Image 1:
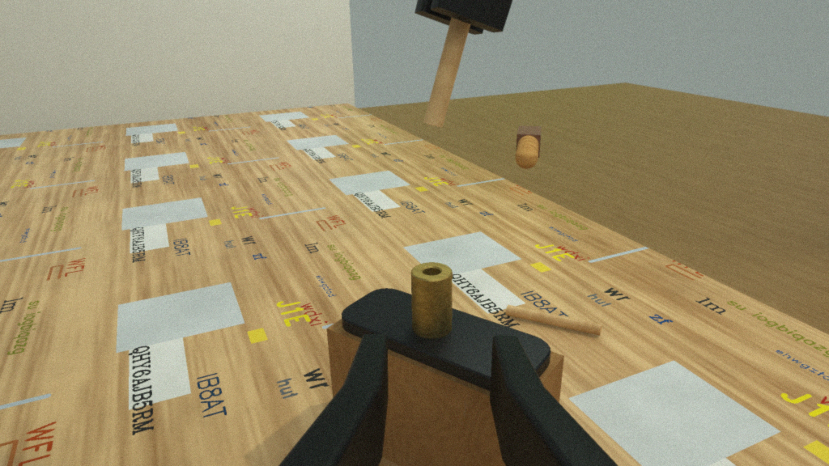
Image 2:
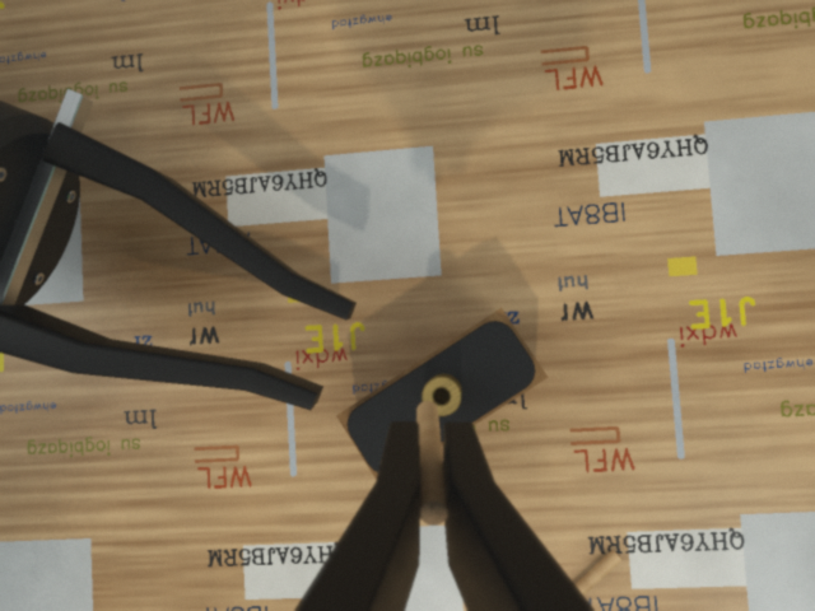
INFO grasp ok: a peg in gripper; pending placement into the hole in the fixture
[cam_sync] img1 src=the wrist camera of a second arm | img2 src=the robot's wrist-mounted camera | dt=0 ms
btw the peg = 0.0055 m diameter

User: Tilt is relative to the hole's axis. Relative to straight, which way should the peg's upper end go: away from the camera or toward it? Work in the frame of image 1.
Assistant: Its upper end should go toward the camera.

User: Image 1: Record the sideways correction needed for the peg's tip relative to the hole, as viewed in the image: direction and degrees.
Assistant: Right, 16°

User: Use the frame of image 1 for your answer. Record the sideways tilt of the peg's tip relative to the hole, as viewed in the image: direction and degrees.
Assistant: Left, 16°

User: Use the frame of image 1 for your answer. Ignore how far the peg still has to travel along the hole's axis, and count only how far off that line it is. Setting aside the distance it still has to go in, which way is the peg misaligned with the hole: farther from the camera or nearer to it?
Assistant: Nearer
